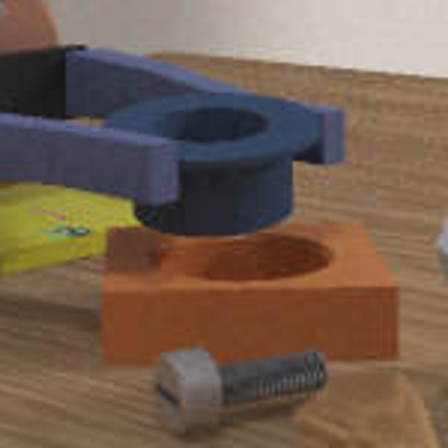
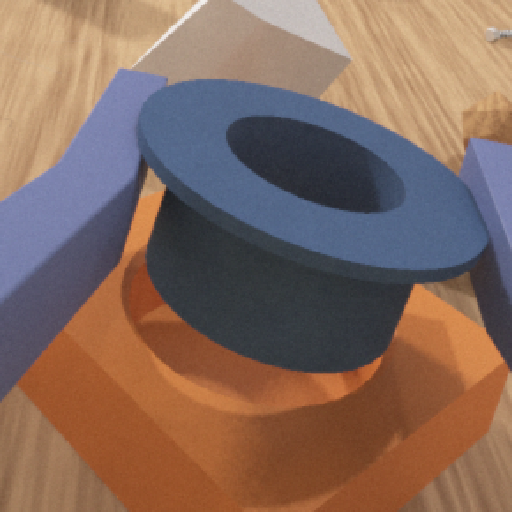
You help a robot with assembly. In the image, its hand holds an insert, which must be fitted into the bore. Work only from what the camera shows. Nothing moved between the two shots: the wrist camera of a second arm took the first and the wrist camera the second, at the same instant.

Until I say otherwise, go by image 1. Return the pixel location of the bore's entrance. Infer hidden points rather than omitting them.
(239, 255)
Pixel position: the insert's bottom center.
(213, 207)
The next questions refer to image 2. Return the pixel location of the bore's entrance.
(260, 301)
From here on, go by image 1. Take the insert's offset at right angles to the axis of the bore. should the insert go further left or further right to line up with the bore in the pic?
further right
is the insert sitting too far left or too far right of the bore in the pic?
too far left
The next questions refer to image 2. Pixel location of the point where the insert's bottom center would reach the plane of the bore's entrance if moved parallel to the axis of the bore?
(257, 338)
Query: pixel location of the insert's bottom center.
(270, 283)
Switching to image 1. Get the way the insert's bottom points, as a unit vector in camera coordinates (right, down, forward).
[0.03, 0.96, 0.28]
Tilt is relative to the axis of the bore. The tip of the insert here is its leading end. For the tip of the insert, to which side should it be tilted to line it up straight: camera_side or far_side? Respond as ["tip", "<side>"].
["tip", "camera_side"]
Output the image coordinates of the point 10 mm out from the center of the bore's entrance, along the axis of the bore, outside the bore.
(239, 212)
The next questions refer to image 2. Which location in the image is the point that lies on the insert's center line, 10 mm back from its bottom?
(293, 223)
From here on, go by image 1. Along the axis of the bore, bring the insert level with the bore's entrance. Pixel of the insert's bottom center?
(213, 248)
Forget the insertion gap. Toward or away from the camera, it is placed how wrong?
Too far away from the camera
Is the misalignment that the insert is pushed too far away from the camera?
Yes
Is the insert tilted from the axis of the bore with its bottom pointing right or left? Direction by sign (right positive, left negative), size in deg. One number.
1
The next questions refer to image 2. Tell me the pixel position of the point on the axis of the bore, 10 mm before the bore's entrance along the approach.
(273, 247)
